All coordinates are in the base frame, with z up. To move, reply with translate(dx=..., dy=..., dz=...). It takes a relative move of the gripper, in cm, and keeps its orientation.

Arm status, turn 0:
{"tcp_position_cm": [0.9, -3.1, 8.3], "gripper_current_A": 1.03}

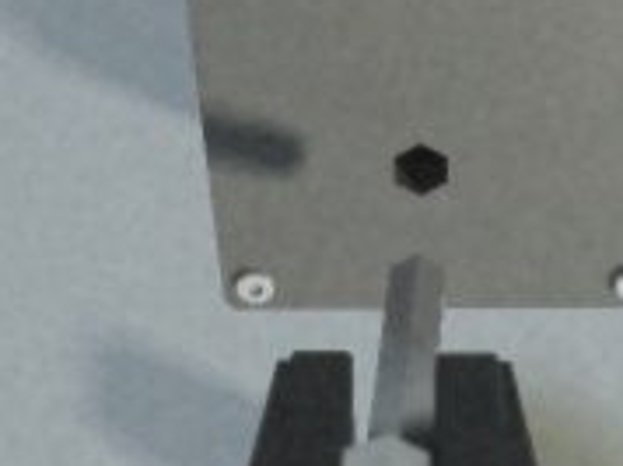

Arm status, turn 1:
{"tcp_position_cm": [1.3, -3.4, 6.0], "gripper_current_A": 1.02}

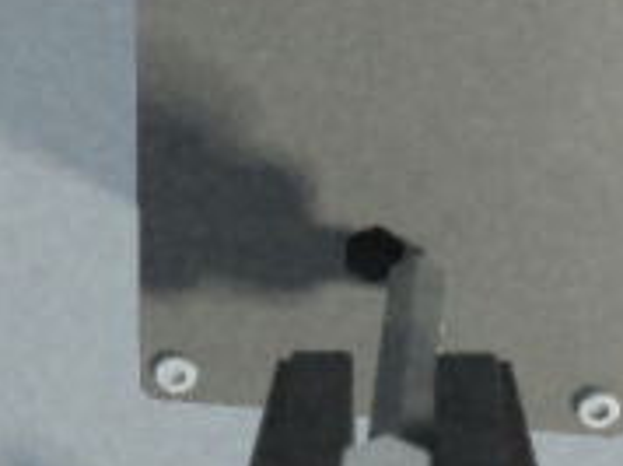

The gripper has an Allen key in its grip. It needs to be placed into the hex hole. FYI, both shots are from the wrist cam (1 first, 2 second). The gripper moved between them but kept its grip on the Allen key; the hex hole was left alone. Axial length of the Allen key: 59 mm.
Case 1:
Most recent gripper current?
1.02 A
